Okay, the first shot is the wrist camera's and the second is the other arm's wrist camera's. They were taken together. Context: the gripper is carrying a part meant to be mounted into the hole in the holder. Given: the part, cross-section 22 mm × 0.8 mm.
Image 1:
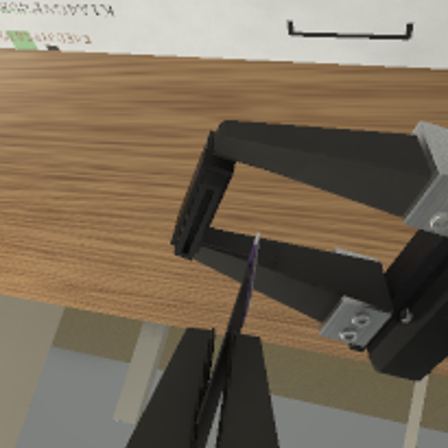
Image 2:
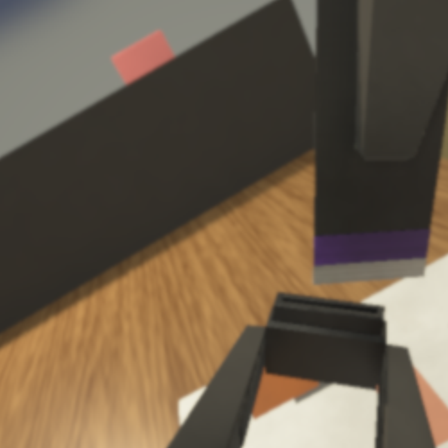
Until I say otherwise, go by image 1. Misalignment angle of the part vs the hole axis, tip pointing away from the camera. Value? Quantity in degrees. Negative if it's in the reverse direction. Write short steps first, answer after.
If it were straight, the part would be seen about 41° from end-on
It's seen about 44° from end-on
Its back end leans 44 - 41 = 3° farther from the camera, so its tip points closer to the camera
So: -3

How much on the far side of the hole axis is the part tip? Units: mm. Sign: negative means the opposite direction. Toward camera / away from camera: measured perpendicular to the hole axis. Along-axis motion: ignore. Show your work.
Image 1: tip at (254, 267), hole at (196, 224)
Image 2: tip at (368, 280), hole at (329, 304)
Let g be the gap along the axis, d the offset away from image 1's camera, and s the offset to the right in image 1
s ≈ 16.5 mm
In image 1 it looks 7.1 mm out along the axis: 0.61 g + 0.79 d - 0.06 s = 7.1
In image 2 it looks 5.6 mm out along the axis: 0.8 g - 0.11 d - 0.59 s = 5.6
Solving: g = 18.6 mm, d = -4.1 mm
So: -4.1

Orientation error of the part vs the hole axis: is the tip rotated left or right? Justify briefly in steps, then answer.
Tip at (254, 267)
50 mm back along its center line: (200, 438)
If it were straight, that would be at (234, 440)
The difference has a component of 33.1 px left
At about 5.28 px/mm, that's 33.1 / 5.28 = 6.3 mm
Its back end leans asin(6.3 / 50) = 7° that way, so its tip points right
So: right

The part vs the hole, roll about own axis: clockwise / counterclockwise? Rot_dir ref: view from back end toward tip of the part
counterclockwise
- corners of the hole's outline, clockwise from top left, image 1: (207, 189), (214, 192), (187, 255), (181, 252)
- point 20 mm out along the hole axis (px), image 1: (185, 272)
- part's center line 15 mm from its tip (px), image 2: (374, 205)
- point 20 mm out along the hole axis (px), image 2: (337, 232)
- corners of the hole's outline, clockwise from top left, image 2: (283, 296), (377, 308), (376, 313), (282, 300)
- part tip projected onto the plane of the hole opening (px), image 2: (356, 350)
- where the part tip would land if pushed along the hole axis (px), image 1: (259, 221)

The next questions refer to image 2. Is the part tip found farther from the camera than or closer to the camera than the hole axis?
closer
